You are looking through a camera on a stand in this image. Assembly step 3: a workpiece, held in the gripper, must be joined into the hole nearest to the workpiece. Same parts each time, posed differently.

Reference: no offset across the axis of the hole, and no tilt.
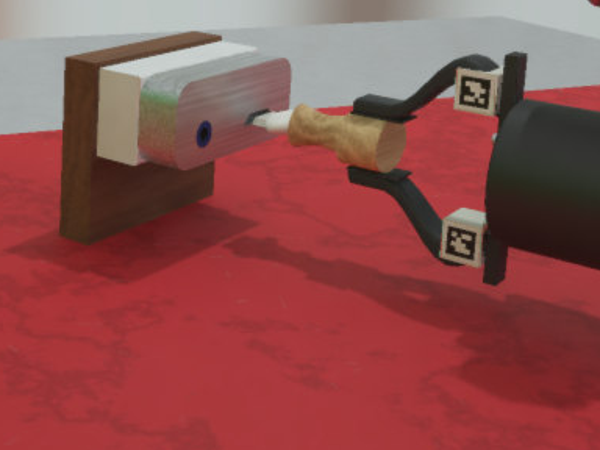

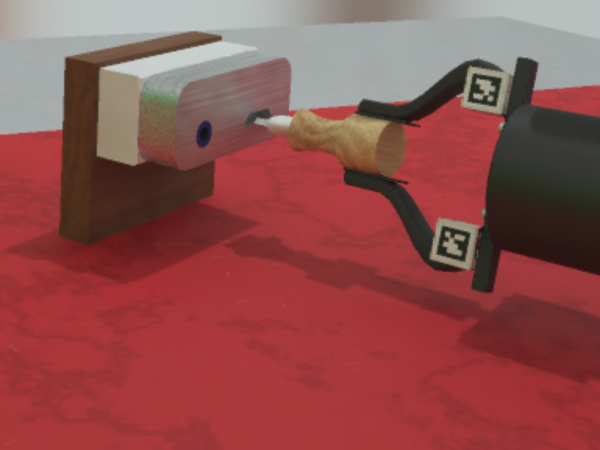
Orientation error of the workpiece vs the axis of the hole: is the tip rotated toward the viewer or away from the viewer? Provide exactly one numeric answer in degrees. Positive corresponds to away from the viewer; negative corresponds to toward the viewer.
+1

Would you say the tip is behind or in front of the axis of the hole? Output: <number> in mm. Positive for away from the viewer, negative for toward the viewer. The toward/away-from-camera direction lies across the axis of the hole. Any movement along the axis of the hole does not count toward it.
+2.0

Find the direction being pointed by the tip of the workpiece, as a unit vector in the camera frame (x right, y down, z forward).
[-0.75, -0.12, 0.64]

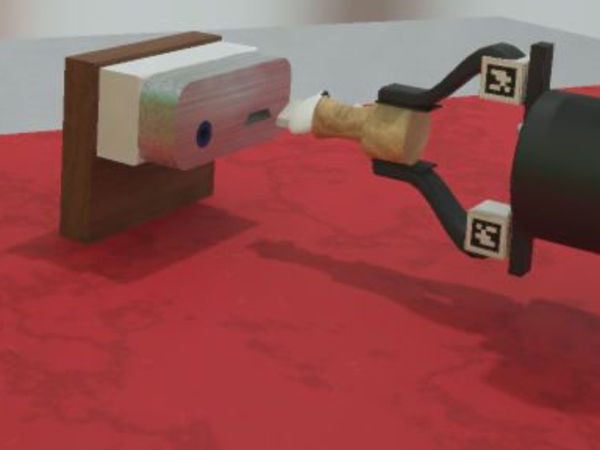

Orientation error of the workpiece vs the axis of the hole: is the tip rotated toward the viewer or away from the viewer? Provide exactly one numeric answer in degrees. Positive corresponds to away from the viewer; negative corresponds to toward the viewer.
-1

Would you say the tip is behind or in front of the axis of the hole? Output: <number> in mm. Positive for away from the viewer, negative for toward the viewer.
+3.7

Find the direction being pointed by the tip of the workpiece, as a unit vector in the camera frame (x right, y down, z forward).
[-0.79, -0.12, 0.60]

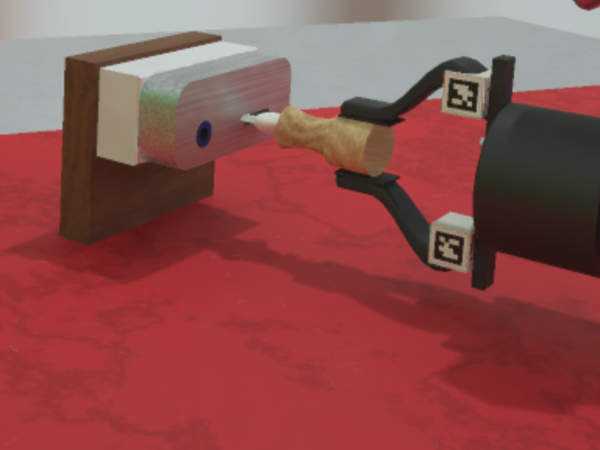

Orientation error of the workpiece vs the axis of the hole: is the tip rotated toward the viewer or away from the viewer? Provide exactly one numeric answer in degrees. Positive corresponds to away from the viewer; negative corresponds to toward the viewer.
0

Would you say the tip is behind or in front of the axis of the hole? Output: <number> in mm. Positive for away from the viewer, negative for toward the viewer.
-6.2

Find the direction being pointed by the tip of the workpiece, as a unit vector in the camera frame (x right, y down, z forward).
[-0.77, -0.15, 0.62]
